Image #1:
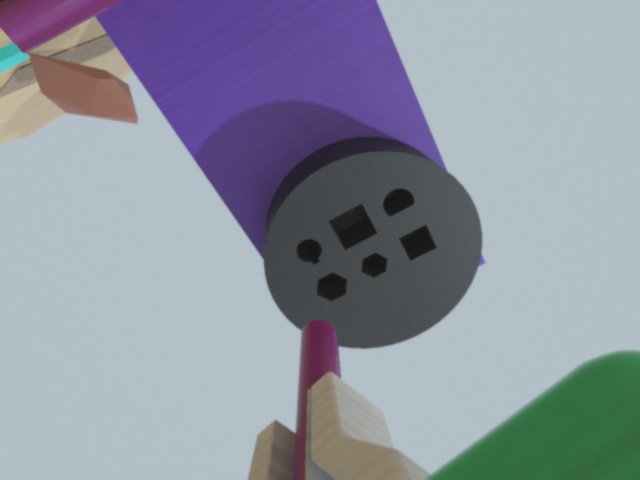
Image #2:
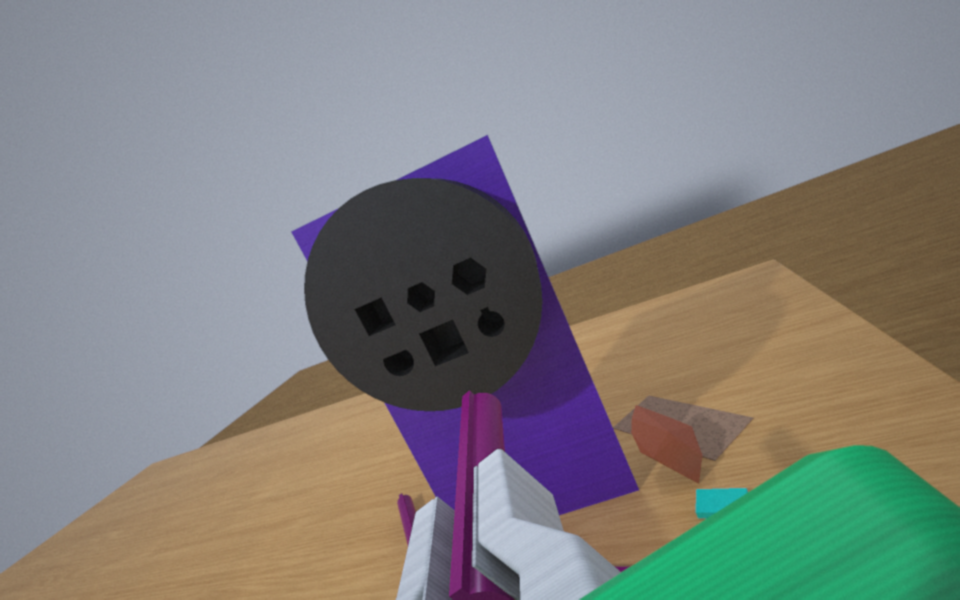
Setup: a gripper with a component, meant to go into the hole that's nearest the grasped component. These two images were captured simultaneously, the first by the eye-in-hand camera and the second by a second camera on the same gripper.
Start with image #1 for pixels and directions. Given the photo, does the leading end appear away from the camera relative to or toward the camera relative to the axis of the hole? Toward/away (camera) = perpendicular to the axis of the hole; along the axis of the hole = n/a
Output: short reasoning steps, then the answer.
Image #1: leading end at x=318, y=334, hole at x=309, y=250
Image #2: leading end at x=483, y=408, hole at x=491, y=324
Let g be the gap along the axis, d the offset away from image #1's camera, and s the offset to the right in image #1
s ≈ -1.6 mm
In image #1 it looks 32.5 mm out along the axis: 0.45 g + 0.89 d + 0.01 s = 32.5
In image #2 it looks 30.6 mm out along the axis: 0.32 g - 0.92 d + 0.22 s = 30.6
Solving: g = 82.2 mm, d = -5.0 mm
Final answer: toward
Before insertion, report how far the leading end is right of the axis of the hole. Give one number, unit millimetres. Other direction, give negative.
-1.6
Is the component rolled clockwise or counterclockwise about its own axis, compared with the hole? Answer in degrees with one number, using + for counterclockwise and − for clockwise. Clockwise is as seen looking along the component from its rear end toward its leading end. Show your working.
Across its leading end, its midline runs from x=303, y=322 to x=333, y=346
Matched to the hole, that would run from x=308, y=319 to x=328, y=349
So it's rolled about 19° counterclockwise
Final answer: 19
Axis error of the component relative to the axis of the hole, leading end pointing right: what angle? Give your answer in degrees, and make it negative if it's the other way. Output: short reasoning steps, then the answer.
Leading end at x=318, y=334
20 mm back along its center line: x=318, y=367
If it were straight, that would be at x=324, y=371
The difference has a component of 4.5 px left
At about 2.93 px/mm, that's 4.5 / 2.93 = 1.5 mm
Its rear end leans asin(1.5 / 20) = 4° that way, so its leading end points right
Final answer: 4
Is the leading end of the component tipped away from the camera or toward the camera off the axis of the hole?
away
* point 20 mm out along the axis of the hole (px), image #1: x=311, y=267
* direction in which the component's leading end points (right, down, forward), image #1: [0.00, -0.34, 0.94]
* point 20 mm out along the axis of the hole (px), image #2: x=488, y=336
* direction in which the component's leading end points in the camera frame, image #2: [0.00, -0.34, 0.94]
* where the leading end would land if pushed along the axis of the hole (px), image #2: x=494, y=333
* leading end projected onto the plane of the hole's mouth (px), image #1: x=304, y=242
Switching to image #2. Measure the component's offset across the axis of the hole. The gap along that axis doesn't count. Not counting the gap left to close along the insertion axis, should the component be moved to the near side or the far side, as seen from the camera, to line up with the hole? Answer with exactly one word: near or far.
near
